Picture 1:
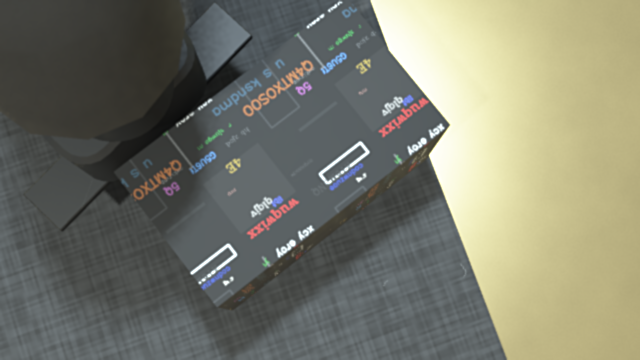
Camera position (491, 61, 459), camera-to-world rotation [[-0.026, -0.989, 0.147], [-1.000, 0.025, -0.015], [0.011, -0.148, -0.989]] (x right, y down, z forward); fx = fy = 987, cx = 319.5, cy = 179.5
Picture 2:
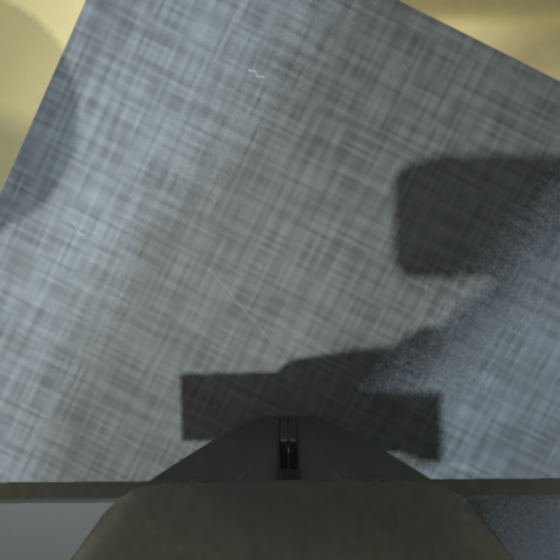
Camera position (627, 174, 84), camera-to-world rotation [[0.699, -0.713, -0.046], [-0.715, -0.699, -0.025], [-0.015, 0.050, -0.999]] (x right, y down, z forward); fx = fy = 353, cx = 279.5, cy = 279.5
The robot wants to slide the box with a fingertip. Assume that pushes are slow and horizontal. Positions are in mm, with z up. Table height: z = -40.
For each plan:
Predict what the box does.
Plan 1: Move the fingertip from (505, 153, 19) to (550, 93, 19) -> It slides along with almost no turn.
